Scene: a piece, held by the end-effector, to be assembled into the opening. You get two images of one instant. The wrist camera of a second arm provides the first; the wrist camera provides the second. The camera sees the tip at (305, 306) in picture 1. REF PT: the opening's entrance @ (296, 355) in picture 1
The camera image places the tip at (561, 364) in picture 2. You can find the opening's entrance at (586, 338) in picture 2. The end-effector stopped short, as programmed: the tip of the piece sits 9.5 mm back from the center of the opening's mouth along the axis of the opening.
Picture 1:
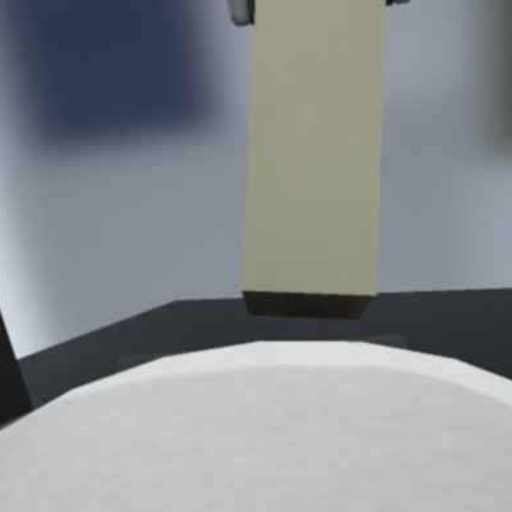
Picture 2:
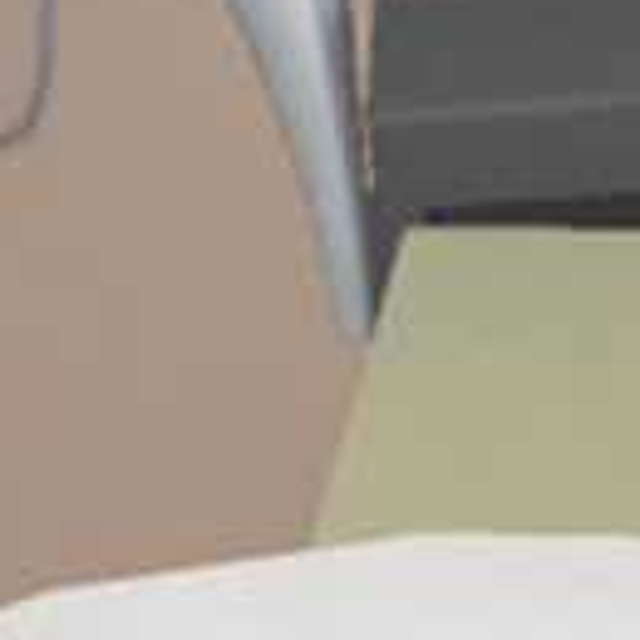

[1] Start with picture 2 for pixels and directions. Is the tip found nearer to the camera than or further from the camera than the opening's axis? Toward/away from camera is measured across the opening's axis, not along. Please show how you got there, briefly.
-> Picture 2: tip at (561, 364), opening at (586, 338)
Picture 1: tip at (305, 306), opening at (296, 355)
Let g be the gap along the axis, d the offset away from picture 2's camera, and s the offset to the right in picture 2
s ≈ -2.4 mm
In picture 2 it looks 1.8 mm out along the axis: 0.49 g + 0.87 d + 0.01 s = 1.8
In picture 1 it looks 9.7 mm out along the axis: 0.99 g - 0.1 d + 0.01 s = 9.7
Solving: g = 9.5 mm, d = -3.3 mm
=> nearer

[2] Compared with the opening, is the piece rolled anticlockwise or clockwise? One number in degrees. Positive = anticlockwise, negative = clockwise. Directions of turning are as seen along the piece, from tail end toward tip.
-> -2

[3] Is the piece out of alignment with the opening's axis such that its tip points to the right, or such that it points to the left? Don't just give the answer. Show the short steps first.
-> Tip at (561, 364)
20 mm back along its center line: (540, 501)
If it were straight, that would be at (573, 500)
The difference has a component of 33.4 px to the left
At about 13.35 px/mm, that's 33.4 / 13.35 = 2.5 mm
Its tail end leans asin(2.5 / 20) = 7° that way, so its tip points to the right
=> right
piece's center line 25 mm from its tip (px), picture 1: (310, 186)
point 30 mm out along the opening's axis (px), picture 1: (284, 214)
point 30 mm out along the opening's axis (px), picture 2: (608, 535)
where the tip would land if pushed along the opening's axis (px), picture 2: (556, 309)
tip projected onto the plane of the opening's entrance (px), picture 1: (309, 353)

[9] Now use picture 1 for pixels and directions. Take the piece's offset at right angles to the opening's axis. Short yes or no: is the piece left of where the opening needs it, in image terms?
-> No

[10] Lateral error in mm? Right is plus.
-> 2.8 mm
